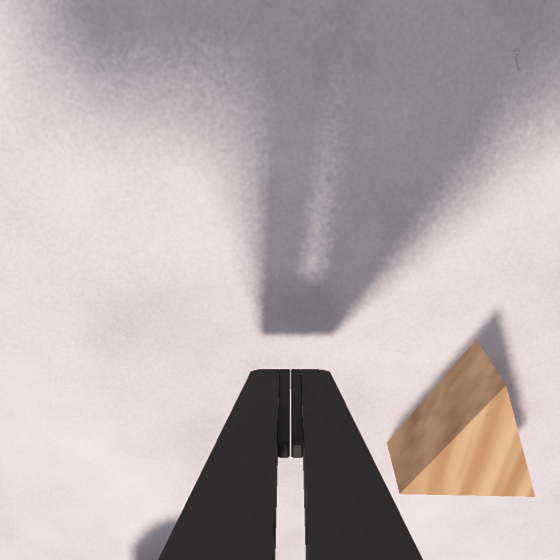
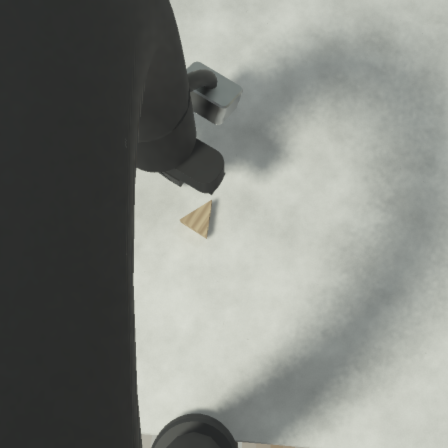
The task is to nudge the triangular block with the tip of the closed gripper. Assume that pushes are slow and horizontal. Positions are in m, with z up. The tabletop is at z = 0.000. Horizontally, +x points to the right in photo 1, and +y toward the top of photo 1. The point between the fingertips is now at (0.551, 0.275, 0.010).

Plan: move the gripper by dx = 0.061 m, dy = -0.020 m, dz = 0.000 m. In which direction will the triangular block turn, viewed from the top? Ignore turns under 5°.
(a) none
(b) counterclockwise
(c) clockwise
c
